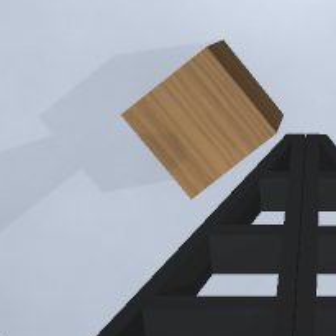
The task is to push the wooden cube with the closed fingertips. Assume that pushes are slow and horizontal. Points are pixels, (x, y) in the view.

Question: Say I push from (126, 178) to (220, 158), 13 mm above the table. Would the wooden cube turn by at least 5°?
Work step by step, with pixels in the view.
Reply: In the view, it goes mostly right.
The center of mass is at (208, 114).
The push's line passes below the center of mass.
Pushing right, below the center of mass, turns it counterclockwise.
Answer: Yes.
